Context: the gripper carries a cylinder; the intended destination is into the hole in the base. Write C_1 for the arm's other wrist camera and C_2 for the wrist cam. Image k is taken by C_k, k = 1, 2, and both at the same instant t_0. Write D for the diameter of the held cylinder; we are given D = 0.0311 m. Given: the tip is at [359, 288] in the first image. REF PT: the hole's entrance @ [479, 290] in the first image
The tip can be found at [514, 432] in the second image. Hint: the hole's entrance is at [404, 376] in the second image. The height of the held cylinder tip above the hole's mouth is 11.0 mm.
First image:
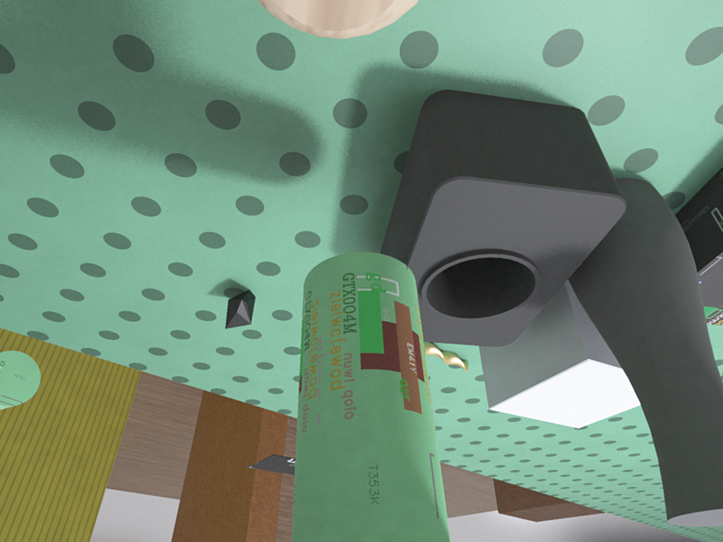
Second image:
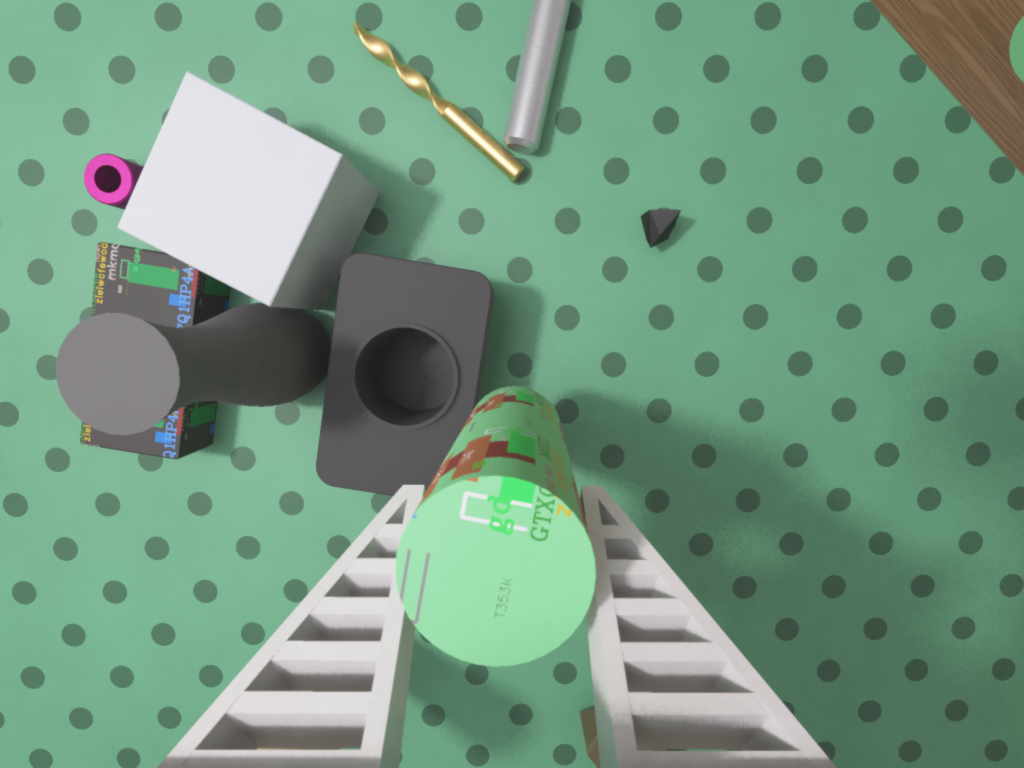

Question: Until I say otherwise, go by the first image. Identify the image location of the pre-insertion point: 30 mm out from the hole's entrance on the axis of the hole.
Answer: [495, 377]
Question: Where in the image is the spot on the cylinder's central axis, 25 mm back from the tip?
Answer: [363, 370]
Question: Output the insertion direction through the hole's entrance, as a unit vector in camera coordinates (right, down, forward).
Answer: [0.00, -0.81, 0.59]
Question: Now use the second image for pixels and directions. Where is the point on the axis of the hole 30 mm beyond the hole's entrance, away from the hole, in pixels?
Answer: [385, 386]
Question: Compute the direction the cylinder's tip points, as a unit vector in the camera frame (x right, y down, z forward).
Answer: [0.03, -0.13, 0.99]
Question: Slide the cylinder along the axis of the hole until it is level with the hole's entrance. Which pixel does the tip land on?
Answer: [514, 426]
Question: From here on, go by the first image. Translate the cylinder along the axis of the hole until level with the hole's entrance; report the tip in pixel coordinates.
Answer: [360, 257]
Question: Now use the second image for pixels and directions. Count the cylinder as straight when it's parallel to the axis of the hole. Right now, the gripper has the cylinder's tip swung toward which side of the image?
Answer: Right
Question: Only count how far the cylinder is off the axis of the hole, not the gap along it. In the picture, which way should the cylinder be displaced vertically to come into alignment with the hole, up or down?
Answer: Up
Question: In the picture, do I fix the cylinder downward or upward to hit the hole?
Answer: Fix it upward in the picture.
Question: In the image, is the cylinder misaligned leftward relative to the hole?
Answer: No
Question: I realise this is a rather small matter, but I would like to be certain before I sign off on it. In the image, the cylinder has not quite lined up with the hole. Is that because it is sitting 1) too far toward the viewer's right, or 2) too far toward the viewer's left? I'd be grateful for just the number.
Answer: 1
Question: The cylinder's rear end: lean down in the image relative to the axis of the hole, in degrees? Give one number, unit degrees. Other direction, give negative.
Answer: 1
